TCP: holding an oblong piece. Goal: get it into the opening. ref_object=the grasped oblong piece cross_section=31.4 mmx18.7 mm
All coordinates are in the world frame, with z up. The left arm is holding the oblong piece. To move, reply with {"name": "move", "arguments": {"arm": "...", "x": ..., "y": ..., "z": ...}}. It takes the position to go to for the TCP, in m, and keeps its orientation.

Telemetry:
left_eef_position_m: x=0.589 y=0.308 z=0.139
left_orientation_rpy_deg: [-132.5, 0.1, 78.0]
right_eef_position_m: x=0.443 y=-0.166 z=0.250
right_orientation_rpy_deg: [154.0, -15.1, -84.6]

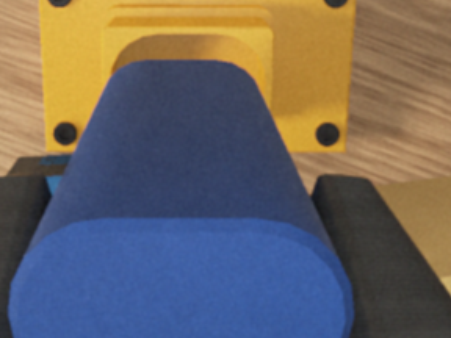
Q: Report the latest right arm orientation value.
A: [154.0, -15.1, -84.6]
